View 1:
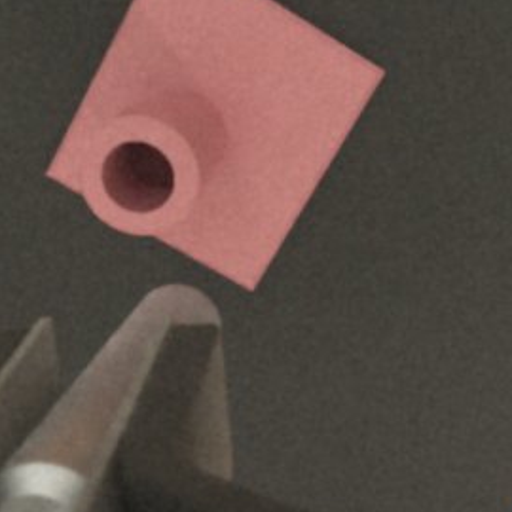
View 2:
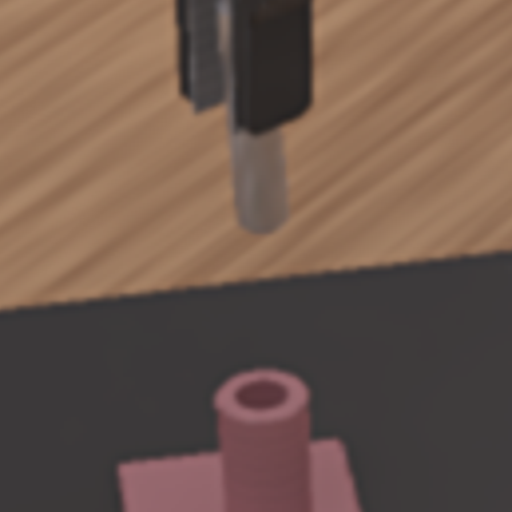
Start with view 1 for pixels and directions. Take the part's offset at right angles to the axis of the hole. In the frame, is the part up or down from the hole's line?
It's down from the line in the frame.
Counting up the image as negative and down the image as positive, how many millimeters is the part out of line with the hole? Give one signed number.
+8.7 mm
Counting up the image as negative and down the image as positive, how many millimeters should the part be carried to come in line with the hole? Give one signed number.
-8.7 mm
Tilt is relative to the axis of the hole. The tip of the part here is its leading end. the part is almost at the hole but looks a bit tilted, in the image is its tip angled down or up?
its tip is angled down.
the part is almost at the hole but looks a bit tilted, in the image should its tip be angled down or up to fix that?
its tip should be angled up.
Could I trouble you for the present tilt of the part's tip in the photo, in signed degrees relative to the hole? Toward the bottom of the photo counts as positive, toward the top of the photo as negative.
+2.8°
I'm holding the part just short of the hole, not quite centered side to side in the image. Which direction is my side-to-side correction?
Leftward.
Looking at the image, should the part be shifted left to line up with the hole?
Yes
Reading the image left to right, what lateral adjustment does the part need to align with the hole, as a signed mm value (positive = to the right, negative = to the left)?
-8.6 mm
